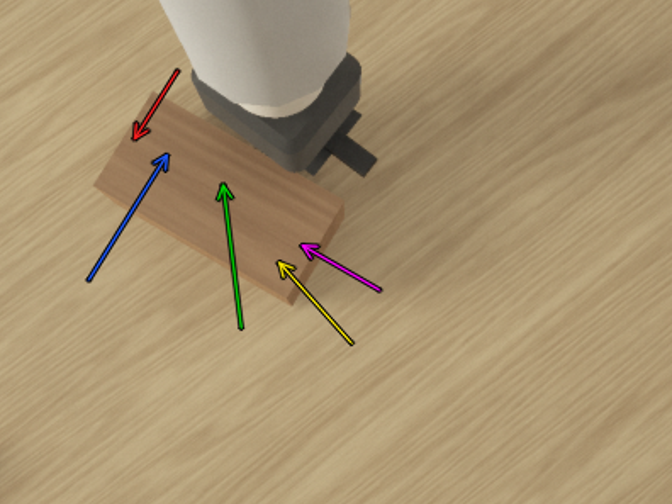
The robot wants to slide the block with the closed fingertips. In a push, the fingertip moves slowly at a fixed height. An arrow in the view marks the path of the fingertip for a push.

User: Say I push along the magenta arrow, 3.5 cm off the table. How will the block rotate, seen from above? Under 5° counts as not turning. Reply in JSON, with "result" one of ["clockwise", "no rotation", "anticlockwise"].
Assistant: {"result": "no rotation"}
